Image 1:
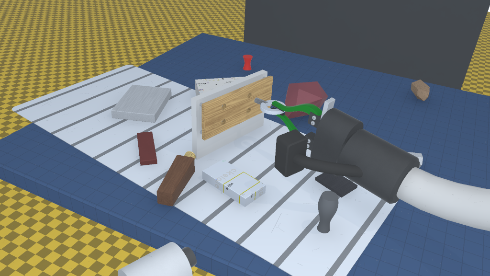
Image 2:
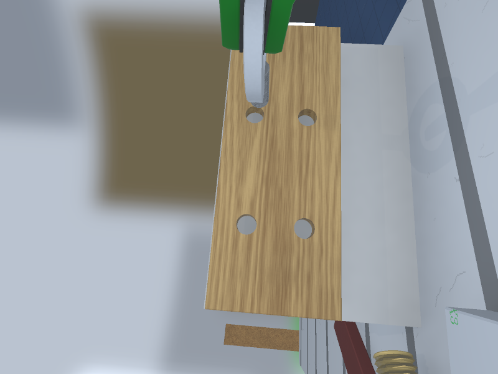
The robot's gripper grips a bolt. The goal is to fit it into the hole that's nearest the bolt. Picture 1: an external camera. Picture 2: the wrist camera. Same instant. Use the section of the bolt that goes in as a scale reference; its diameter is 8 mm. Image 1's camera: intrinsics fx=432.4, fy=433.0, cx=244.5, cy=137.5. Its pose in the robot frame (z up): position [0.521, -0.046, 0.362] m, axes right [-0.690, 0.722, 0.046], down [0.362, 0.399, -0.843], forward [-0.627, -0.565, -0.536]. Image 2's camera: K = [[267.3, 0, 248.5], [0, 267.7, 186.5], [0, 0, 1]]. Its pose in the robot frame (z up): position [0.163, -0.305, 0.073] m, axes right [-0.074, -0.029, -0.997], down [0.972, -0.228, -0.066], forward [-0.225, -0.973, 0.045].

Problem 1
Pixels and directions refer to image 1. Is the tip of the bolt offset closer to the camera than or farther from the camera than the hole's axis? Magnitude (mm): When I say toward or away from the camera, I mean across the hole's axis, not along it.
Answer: 1 mm farther

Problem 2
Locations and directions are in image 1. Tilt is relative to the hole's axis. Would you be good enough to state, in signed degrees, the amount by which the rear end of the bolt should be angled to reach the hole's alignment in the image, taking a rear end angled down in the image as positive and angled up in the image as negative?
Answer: +2°

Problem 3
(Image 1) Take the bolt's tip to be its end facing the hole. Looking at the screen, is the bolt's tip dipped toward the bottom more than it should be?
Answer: Yes

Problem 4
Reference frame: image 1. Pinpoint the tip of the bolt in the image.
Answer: (255, 99)

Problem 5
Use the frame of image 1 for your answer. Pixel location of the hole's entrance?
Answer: (249, 95)

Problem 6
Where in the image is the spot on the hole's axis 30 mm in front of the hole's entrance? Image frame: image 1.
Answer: (264, 102)

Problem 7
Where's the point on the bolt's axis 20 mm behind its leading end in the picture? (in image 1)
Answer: (266, 104)

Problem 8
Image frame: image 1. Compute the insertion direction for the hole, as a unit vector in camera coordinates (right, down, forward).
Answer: [-0.72, -0.40, 0.56]

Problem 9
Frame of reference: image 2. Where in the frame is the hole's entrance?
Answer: (254, 114)

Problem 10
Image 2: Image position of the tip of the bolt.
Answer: (259, 100)

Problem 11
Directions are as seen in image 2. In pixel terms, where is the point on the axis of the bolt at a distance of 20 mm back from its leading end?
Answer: (258, 67)

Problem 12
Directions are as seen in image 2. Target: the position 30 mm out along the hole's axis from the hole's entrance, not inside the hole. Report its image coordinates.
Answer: (254, 73)

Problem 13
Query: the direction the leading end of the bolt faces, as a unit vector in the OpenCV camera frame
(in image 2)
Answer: [0.06, 0.25, 0.97]

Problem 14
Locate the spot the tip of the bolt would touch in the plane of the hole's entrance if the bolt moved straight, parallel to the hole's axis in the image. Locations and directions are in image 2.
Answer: (259, 115)

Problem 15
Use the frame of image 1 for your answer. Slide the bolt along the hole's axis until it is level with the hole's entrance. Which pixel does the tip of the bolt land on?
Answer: (249, 96)

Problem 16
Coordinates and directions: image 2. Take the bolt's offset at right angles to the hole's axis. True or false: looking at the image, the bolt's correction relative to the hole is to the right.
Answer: False

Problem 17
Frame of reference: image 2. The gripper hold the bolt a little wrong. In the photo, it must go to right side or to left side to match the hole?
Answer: Left side
